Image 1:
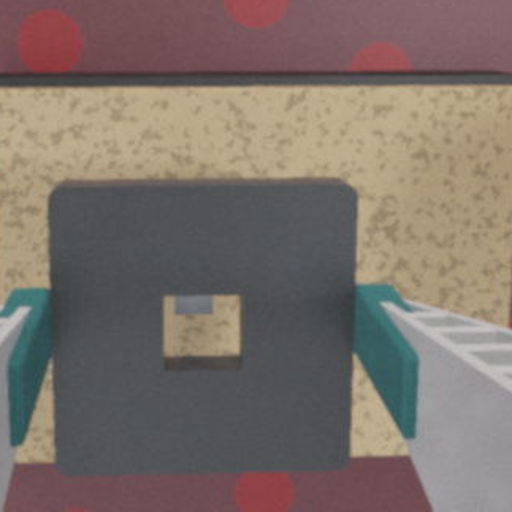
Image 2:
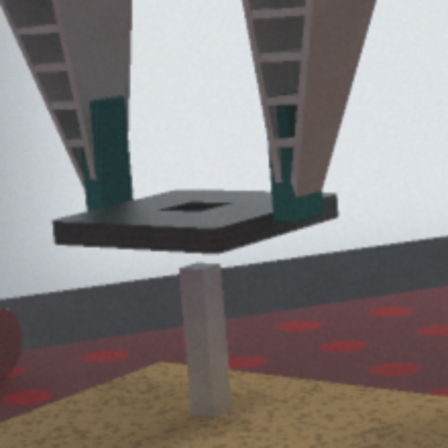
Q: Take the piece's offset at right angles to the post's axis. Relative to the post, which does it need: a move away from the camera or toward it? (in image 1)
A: toward
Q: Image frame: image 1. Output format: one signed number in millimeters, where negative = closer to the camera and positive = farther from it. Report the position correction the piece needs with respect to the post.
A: -1.0
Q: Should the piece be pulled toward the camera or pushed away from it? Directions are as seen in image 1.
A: pulled
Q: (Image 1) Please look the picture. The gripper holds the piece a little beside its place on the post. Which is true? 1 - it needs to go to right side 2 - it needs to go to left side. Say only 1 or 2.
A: 2
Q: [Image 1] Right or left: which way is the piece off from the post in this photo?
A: It's off to the right.
